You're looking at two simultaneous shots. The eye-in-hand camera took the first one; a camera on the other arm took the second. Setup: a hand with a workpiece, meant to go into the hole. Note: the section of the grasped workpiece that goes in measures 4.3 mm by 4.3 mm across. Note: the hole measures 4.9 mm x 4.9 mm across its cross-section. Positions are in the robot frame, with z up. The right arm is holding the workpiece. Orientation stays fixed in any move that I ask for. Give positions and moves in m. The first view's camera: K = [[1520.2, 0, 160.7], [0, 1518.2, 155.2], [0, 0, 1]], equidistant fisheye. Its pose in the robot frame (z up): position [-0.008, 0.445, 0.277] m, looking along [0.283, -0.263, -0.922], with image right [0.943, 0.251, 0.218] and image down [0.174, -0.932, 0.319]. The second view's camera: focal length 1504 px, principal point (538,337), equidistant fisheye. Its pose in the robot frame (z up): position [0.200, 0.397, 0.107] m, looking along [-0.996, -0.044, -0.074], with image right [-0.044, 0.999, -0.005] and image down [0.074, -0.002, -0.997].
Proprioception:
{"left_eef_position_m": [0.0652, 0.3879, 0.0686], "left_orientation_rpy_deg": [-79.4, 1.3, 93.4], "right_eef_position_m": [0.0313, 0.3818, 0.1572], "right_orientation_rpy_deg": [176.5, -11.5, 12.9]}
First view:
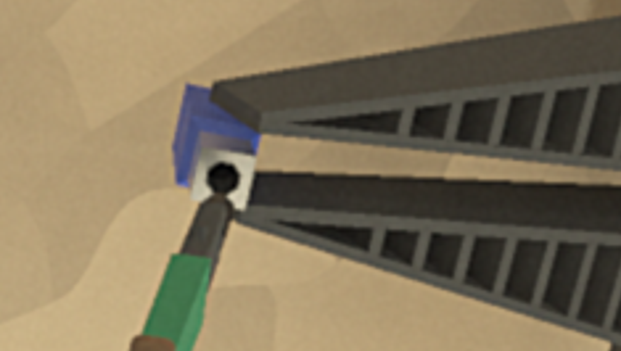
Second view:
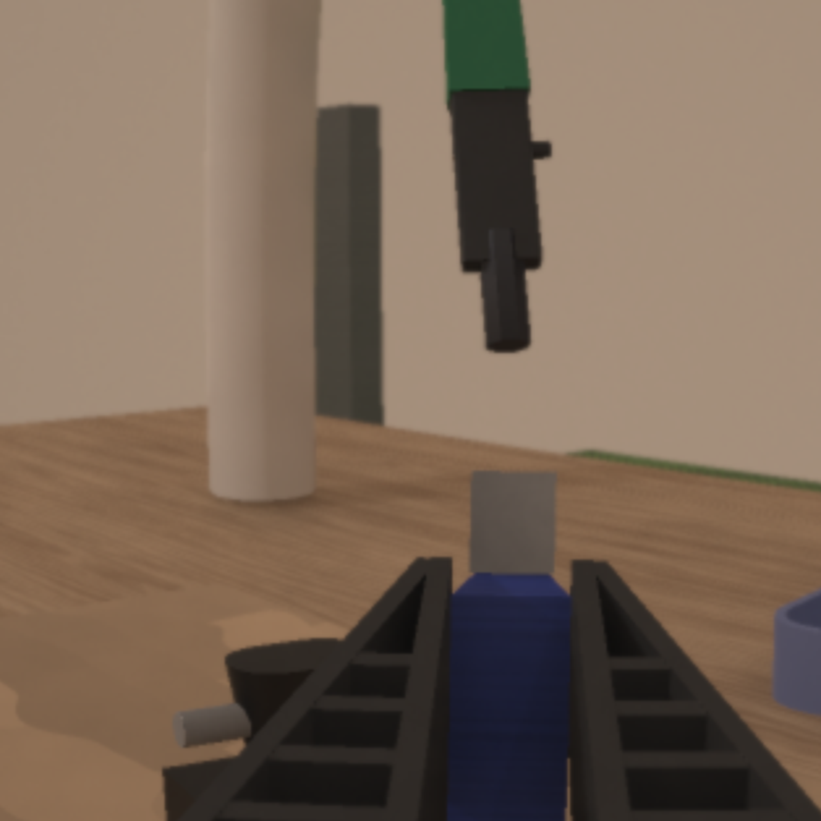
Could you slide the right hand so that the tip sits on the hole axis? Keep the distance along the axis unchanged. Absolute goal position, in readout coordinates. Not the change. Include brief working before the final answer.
Now at [0.0313, 0.3818, 0.1572]
Move by [0.0011, 0.0009, 0.0002]
x: 0.0313 + 0.0011 = 0.0324
y: 0.3818 + 0.0009 = 0.3827
z: 0.1572 + 0.0002 = 0.1574
Final answer: [0.0324, 0.3827, 0.1574]
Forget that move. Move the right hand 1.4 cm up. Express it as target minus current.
[0.0000, 0.0000, 0.0140]
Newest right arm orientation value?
[176.5, -11.5, 12.9]
